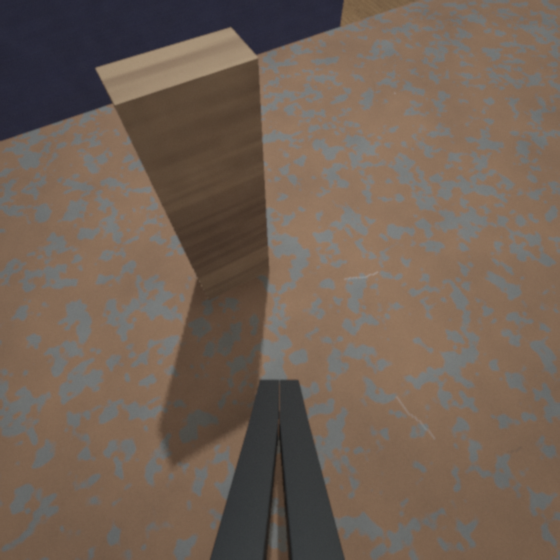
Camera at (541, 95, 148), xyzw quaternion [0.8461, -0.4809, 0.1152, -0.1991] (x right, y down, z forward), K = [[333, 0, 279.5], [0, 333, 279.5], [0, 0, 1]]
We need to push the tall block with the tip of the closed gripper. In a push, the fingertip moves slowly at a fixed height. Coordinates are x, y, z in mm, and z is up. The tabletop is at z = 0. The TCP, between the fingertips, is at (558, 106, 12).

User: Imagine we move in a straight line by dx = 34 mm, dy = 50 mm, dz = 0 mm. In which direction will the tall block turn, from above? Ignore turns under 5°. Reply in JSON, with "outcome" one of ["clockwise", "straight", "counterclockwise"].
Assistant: {"outcome": "clockwise"}

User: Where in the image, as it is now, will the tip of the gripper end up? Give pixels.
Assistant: (223, 267)
